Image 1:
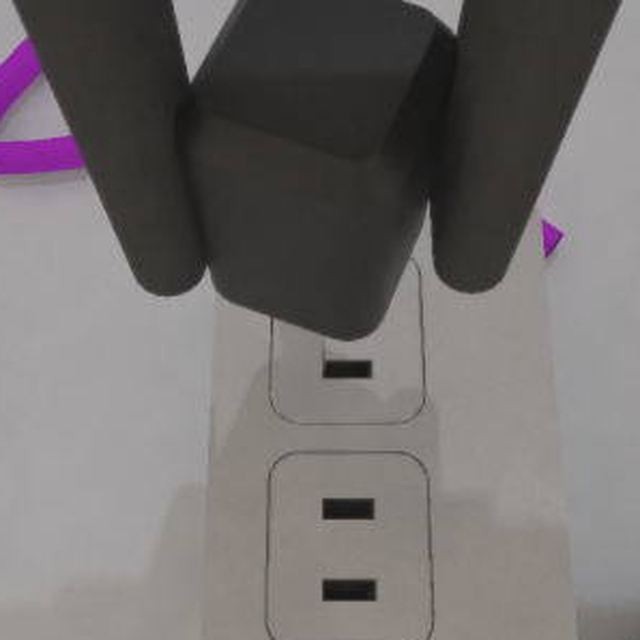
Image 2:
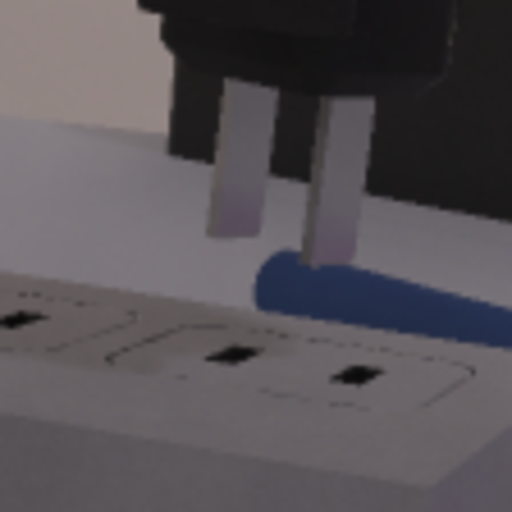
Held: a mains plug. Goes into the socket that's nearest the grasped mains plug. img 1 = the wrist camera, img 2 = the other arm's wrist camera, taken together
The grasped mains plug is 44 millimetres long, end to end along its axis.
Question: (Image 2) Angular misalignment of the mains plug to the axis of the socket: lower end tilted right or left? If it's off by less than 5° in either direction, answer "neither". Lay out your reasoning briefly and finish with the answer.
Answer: Lower end at (279, 251)
20 mm back along its center line: (304, 49)
If it were straight, that would be at (296, 48)
The difference has a component of 8.0 px right
At about 10.33 px/mm, that's 8.0 / 10.33 = 0.8 mm
Its top leans asin(0.8 / 20) = 2° that way, so its lower end points left
Final answer: neither
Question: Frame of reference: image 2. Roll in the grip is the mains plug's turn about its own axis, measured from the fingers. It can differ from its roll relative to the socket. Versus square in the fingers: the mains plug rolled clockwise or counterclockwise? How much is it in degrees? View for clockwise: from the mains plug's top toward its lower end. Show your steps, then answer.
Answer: Across its lower end, its midline runs from (227, 236) to (332, 266)
Square in the fingers, that would run from (212, 238) to (346, 263)
So it's rolled about 22° clockwise
Final answer: Clockwise, 22°
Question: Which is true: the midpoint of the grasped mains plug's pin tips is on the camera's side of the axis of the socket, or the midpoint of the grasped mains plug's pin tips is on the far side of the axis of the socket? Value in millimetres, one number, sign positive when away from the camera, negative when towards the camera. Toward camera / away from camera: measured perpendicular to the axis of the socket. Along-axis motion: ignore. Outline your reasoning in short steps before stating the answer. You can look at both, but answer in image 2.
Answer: Image 2: lower end at (279, 251), socket at (295, 364)
Image 1: lower end at (319, 327), socket at (346, 333)
Let g be the gap along the axis, d the offset away from image 2's camera, and s the offset to the right in image 2
s ≈ -2.5 mm
In image 2 it looks 11.0 mm out along the axis: 0.98 g + 0.22 d = 11.0
In image 1 it looks -4.1 mm across the axis (right is positive): -0.91 d - 0.42 s = -4.1
Solving: g = 10.0 mm, d = 5.7 mm
Final answer: 5.7
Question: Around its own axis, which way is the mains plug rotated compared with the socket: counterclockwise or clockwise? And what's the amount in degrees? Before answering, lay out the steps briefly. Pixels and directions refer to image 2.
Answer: Across its lower end, its midline runs from (227, 236) to (332, 266)
Matched to the socket, that would run from (212, 238) to (346, 263)
So it's rolled about 22° clockwise
Final answer: Clockwise, 22°
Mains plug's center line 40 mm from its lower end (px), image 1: (318, 97)
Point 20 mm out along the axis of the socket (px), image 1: (352, 262)
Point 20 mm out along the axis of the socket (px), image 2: (313, 159)
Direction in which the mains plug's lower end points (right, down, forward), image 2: [-0.13, 0.98, 0.13]
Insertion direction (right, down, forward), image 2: [-0.09, 0.99, 0.12]
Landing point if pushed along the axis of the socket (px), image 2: (270, 350)
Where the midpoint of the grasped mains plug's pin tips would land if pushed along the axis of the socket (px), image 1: (319, 358)
